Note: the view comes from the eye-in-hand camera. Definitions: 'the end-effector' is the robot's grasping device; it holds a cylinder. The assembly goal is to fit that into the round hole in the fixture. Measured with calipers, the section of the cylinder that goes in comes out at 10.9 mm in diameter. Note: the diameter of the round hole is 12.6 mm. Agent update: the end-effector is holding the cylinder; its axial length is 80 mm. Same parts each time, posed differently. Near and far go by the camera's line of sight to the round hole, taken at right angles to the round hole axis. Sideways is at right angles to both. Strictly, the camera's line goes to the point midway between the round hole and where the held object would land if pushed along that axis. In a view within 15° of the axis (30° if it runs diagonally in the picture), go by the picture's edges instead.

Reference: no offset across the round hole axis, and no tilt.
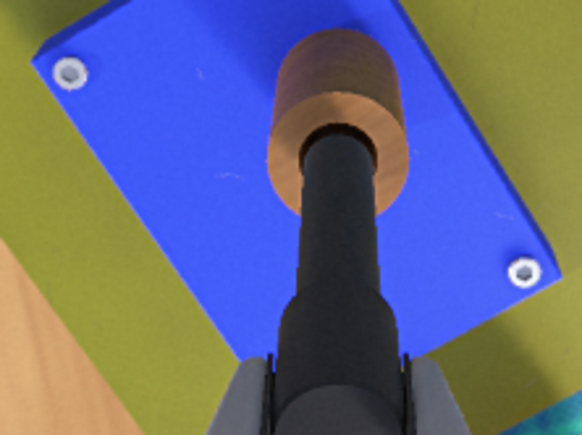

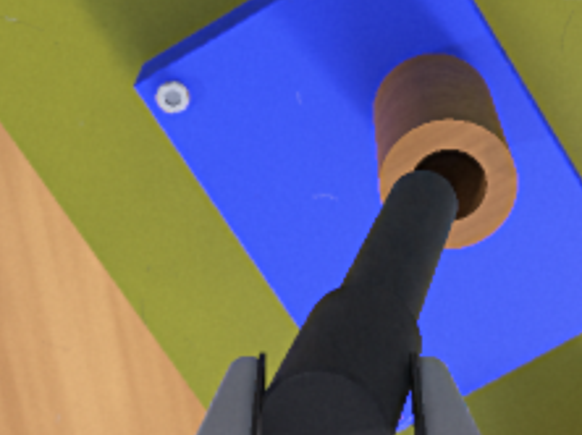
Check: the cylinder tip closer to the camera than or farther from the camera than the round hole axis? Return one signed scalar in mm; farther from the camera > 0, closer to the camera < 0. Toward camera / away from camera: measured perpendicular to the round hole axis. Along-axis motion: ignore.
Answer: -1.6

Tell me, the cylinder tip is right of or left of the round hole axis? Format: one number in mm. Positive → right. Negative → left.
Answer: -4.3
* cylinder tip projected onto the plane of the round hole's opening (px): [420, 180]
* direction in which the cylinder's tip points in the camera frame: [0.19, -0.18, 0.97]
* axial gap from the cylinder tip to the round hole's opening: 8.8 mm

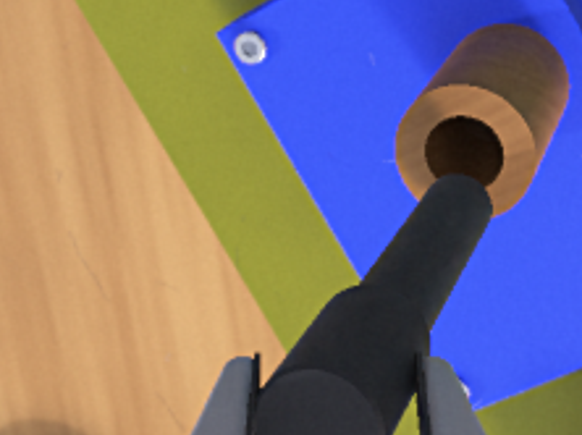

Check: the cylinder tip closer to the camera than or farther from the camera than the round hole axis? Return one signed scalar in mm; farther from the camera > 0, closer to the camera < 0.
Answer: +6.7
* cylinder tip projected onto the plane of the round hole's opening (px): [463, 198]
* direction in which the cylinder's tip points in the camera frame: [0.26, -0.18, 0.95]
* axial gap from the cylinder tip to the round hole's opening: 3.0 mm

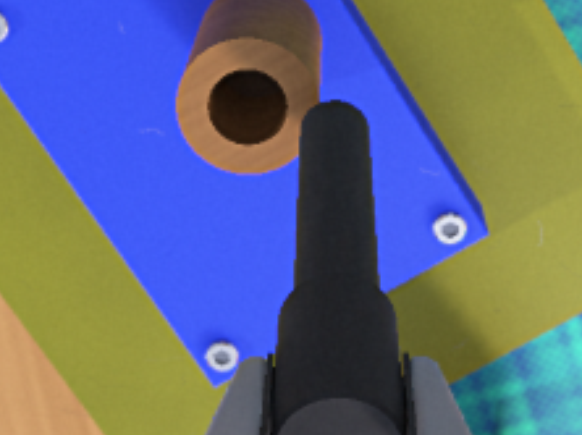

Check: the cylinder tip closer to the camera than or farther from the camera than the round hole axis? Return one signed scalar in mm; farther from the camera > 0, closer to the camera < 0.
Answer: +1.0

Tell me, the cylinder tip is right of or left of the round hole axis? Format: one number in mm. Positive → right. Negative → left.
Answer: +13.9
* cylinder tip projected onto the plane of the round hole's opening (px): [334, 122]
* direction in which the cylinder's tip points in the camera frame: [-0.01, -0.35, 0.93]
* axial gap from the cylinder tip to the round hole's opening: 3.4 mm

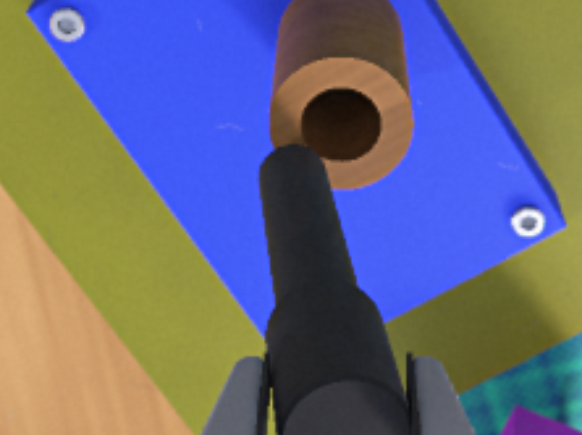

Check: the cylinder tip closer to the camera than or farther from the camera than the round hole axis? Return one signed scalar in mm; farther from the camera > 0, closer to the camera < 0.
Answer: +8.5

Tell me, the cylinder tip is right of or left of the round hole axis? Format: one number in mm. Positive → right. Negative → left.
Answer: -7.4
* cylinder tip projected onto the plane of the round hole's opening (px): [291, 172]
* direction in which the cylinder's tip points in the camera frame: [-0.10, -0.25, 0.96]
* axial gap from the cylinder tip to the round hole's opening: 0.8 mm

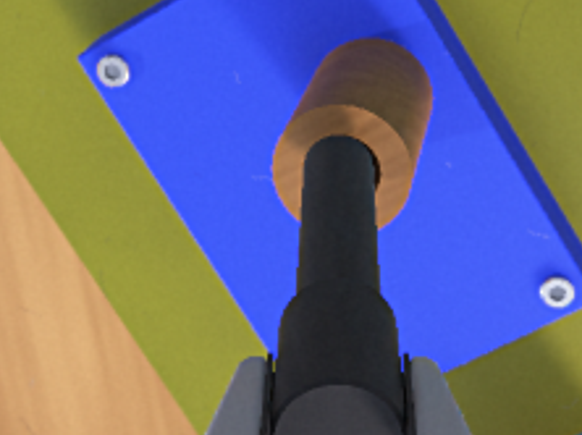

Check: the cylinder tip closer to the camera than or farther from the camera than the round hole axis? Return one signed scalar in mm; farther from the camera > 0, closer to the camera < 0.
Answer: -2.1

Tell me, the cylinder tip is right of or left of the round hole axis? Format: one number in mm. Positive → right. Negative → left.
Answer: -0.9
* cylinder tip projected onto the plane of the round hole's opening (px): [340, 158]
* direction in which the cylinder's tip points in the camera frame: [0.00, -0.27, 0.96]
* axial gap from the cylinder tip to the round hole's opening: 3.0 mm

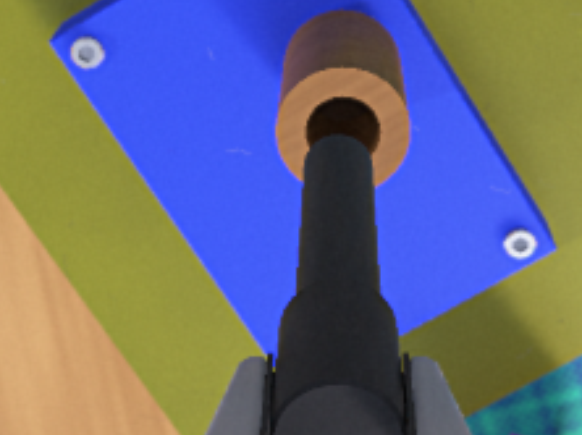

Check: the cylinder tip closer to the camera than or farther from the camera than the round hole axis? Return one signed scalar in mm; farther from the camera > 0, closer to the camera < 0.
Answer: 0.0

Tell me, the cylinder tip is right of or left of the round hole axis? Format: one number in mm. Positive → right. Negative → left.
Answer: -0.8
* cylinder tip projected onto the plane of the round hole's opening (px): [338, 132]
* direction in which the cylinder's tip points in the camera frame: [0.00, -0.27, 0.96]
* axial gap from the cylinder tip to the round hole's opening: 15.5 mm
